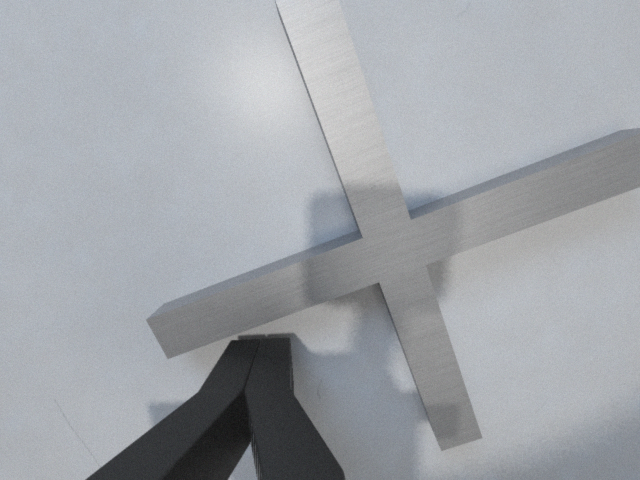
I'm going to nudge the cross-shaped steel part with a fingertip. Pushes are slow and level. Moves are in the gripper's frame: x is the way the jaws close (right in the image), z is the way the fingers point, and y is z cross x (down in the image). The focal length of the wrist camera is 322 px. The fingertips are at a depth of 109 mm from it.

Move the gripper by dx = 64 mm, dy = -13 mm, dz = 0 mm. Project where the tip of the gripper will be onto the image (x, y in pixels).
(455, 316)

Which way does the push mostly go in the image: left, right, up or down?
right

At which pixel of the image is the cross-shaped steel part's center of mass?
(390, 246)

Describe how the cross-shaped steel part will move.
It slides, and turns counterclockwise by about 20° (seen from above).

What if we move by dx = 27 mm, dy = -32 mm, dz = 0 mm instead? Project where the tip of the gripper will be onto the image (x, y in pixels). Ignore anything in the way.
(338, 267)
